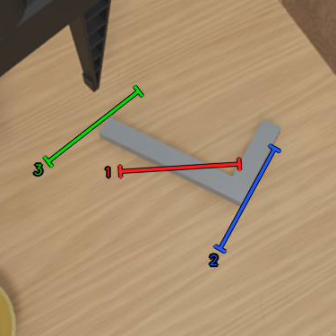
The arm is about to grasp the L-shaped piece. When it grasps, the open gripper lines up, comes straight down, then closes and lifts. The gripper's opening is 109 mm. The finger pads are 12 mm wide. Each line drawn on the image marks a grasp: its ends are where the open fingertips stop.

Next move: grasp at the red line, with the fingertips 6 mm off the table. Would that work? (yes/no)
no
